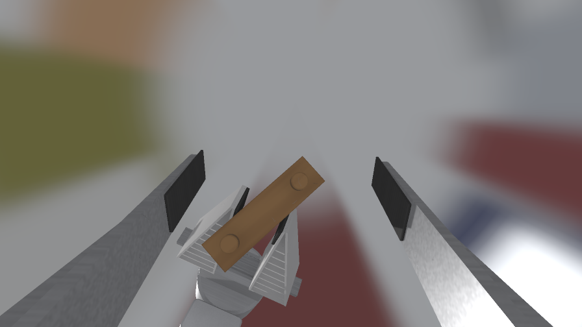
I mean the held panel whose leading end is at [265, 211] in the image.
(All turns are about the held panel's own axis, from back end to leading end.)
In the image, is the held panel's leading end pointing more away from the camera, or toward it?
Toward
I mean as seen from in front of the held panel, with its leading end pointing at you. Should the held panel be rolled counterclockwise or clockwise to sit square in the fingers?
Counterclockwise
